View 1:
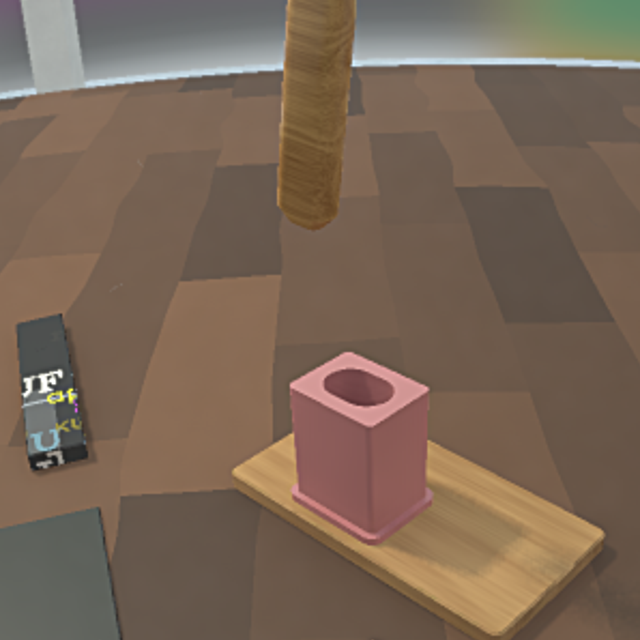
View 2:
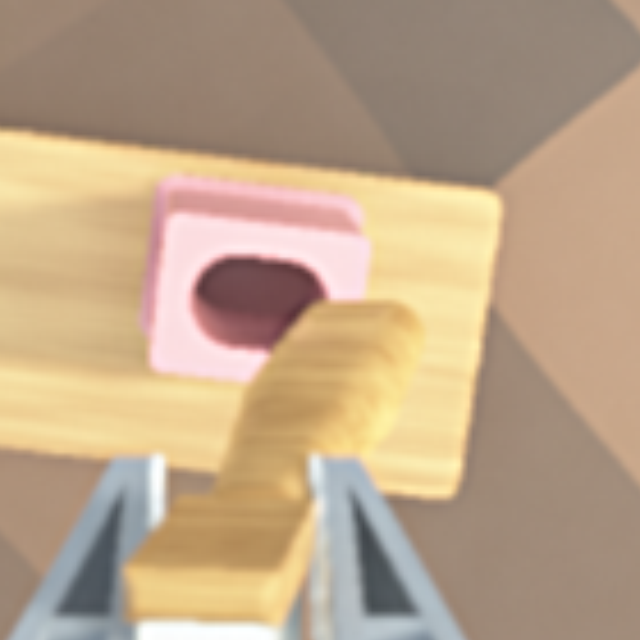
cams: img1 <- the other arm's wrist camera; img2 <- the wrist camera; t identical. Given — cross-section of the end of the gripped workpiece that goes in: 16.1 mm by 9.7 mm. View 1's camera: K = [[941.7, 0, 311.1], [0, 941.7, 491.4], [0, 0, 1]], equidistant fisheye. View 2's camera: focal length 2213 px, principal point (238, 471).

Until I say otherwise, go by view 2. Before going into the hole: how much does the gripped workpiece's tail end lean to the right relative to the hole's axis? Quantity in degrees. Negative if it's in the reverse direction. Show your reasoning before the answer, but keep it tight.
Leading end at (364, 332)
50 mm back along its center line: (323, 398)
If it were straight, that would be at (404, 412)
The difference has a component of 80.9 px to the left
At about 9.46 px/mm, that's 80.9 / 9.46 = 8.6 mm
Its tail end leans asin(8.6 / 50) = 10° that way, so its leading end points to the right
Final answer: -10

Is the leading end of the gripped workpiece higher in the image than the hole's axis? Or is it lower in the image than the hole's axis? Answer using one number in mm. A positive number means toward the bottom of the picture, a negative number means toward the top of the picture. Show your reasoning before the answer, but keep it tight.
Leading end at (364, 332), hole at (259, 303)
Gap along the axis ≈ 46.3 mm
Pushed straight in, it lands at (336, 279)
Its miss has a component of 23.6 px toward the top of the picture
Scale that way ≈ 6.66 px/mm
Offset = 23.6 / 6.66 = 3.5 mm
Final answer: -3.5

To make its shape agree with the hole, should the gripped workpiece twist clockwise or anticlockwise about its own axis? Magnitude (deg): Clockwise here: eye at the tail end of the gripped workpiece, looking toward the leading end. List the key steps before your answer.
Across its leading end, its midline runs from (326, 332) to (401, 333)
Matched to the hole, that would run from (326, 327) to (401, 338)
So it's rolled about 8° anticlockwise
Final answer: 8 degrees clockwise

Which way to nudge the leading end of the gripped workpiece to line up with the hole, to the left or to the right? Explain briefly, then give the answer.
Leading end at (364, 332), hole at (259, 303)
Gap along the axis ≈ 46.3 mm
Pushed straight in, it lands at (336, 279)
Its miss has a component of 76.8 px to the right
Scale that way ≈ 6.75 px/mm
Offset = 76.8 / 6.75 = 11.4 mm
Final answer: left

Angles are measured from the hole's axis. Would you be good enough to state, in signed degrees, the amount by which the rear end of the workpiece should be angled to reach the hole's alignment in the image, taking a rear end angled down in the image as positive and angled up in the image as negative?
+2°
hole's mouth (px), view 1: (358, 387)
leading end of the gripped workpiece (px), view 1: (306, 221)
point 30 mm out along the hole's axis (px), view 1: (355, 286)
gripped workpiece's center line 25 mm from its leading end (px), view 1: (312, 129)
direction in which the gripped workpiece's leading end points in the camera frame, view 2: [0.14, -0.20, 0.97]
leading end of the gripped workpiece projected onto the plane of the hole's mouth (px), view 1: (316, 380)

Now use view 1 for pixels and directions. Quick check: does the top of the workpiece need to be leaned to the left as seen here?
Yes.

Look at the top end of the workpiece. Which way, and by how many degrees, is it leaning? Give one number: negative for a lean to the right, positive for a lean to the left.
-7°
